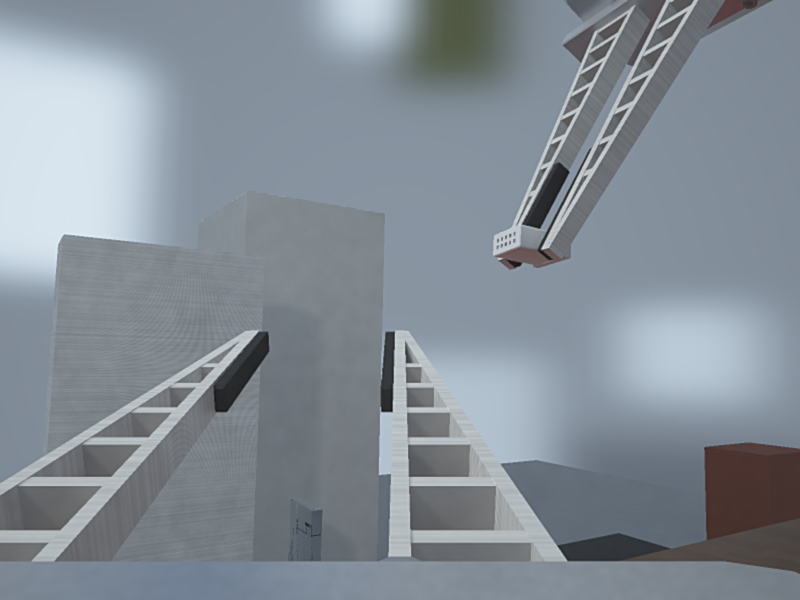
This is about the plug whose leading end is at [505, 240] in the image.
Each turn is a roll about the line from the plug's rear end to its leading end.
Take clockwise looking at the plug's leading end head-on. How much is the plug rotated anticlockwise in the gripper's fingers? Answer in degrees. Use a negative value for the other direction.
4.2
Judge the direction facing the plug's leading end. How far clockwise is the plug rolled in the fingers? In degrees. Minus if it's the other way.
-4.2
